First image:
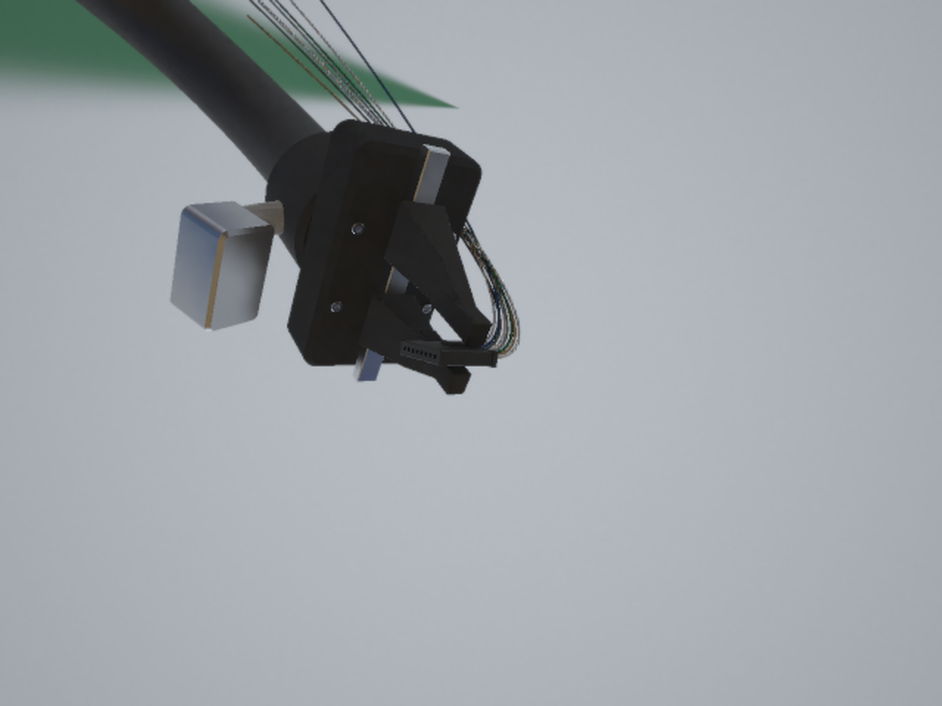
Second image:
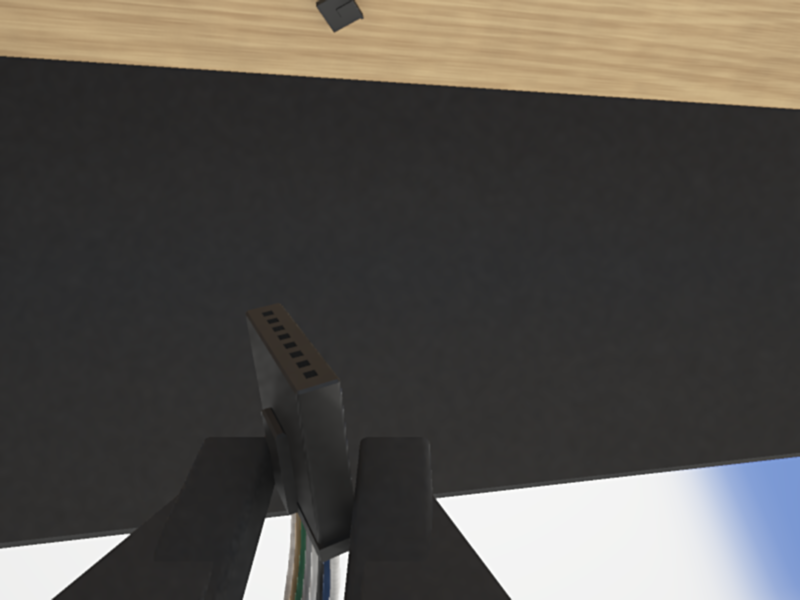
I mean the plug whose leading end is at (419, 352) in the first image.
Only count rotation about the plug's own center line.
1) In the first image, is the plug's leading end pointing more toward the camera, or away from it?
toward

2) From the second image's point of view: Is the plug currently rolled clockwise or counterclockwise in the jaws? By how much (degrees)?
counterclockwise, 27°

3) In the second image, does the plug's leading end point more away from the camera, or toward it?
toward
